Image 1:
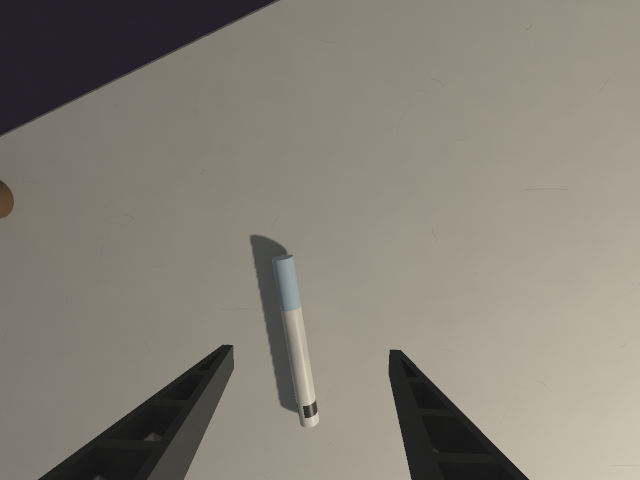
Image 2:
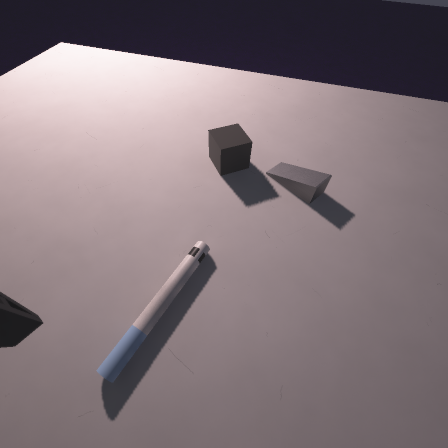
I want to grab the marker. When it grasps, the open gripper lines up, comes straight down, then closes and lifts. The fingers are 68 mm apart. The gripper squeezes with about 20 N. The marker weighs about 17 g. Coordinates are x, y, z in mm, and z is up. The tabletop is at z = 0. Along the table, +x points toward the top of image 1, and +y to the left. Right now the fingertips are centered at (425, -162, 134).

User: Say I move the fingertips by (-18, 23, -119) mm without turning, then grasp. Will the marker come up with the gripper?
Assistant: No

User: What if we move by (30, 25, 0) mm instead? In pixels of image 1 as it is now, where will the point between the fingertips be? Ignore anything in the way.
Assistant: (251, 293)
